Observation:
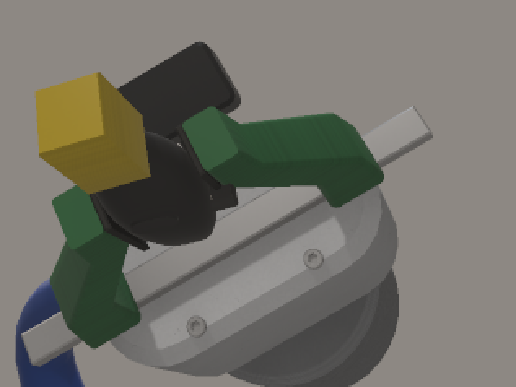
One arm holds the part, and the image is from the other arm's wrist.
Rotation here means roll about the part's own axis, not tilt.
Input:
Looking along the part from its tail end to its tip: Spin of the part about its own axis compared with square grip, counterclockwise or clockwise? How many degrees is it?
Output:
Counterclockwise, 16 degrees
